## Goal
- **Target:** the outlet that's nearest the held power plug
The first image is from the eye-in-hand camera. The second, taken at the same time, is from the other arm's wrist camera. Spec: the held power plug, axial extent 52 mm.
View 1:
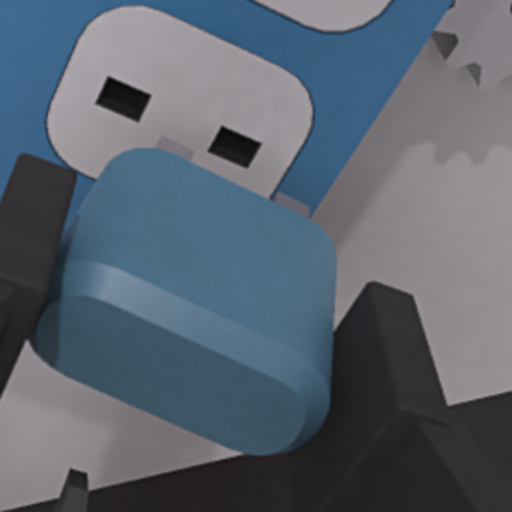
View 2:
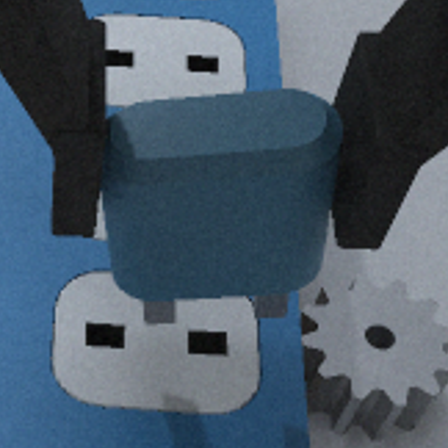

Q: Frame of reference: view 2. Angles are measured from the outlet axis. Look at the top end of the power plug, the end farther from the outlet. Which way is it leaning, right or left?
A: Left

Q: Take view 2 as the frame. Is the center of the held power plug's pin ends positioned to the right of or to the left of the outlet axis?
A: Right

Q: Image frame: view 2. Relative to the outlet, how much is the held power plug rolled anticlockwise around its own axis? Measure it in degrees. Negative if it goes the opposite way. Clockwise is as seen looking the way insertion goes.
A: 2

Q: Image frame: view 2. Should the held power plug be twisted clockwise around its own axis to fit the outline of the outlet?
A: Yes
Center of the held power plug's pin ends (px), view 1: [232, 179]
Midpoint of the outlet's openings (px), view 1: [180, 124]
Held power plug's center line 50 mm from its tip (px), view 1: [174, 368]
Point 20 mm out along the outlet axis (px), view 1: [175, 182]
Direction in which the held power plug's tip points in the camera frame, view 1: [0.12, -0.47, 0.87]
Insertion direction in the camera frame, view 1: [-0.03, -0.53, 0.85]
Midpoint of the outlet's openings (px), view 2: [156, 339]
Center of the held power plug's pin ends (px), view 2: [214, 314]
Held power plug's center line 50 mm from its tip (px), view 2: [216, 132]
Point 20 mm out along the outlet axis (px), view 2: [169, 281]
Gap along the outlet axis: 11 mm
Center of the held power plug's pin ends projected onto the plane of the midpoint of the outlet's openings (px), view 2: [205, 344]
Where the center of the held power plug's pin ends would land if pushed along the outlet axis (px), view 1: [231, 148]
